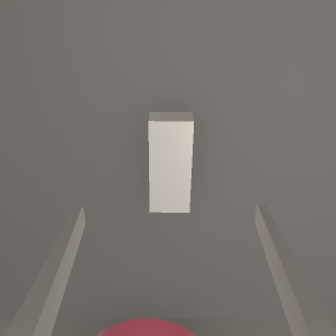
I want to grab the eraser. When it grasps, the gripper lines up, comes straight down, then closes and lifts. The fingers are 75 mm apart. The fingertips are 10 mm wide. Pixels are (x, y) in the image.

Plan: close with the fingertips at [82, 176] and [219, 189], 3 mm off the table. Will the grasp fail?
No.
